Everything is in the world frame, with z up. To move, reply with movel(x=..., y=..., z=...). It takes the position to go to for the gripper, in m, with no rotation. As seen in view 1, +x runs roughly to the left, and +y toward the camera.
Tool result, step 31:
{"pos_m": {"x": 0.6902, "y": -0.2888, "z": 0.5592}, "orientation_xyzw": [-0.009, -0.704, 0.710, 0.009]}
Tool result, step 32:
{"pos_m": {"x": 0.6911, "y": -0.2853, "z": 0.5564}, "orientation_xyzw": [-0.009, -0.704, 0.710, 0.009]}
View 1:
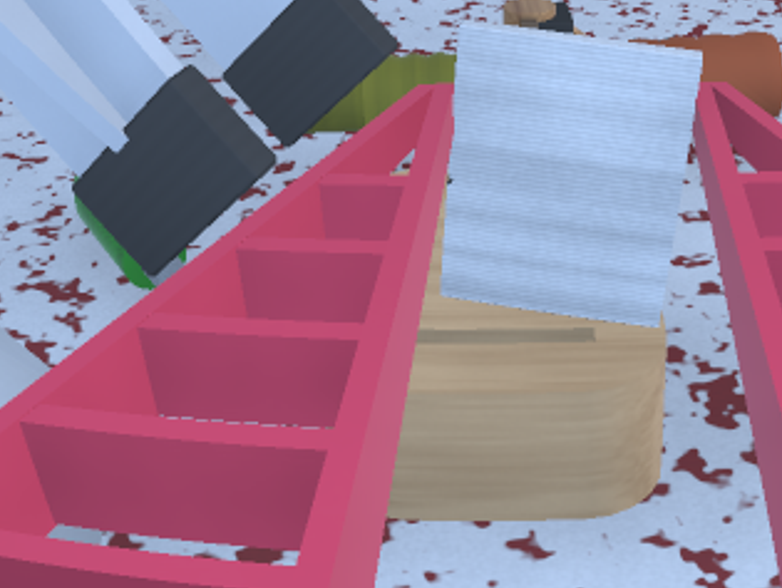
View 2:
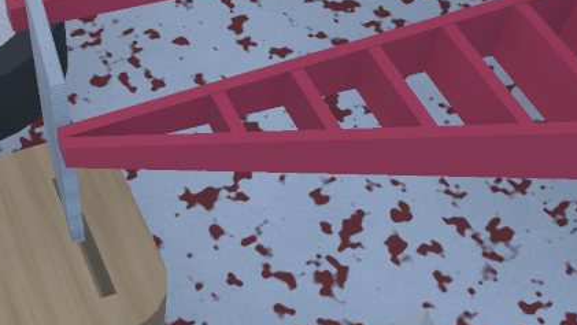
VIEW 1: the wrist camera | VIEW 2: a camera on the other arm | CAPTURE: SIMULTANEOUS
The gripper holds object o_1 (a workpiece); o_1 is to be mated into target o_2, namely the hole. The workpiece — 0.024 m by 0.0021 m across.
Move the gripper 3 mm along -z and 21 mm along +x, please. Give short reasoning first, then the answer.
Now at {"x": 0.6911, "y": -0.2853, "z": 0.5564}
Move by {"x": 0.0210, "y": 0.0000, "z": -0.0030}
x: 0.6911 + 0.0210 = 0.7121
y: -0.2853 + 0.0000 = -0.2853
z: 0.5564 - 0.0030 = 0.5534
Answer: movel(x=0.7121, y=-0.2853, z=0.5534)
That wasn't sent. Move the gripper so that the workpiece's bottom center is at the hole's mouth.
movel(x=0.6985, y=-0.2849, z=0.5530)
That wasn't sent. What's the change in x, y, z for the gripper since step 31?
{"x": 0.0009, "y": 0.0035, "z": -0.0028}
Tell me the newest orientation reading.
[-0.009, -0.704, 0.710, 0.009]
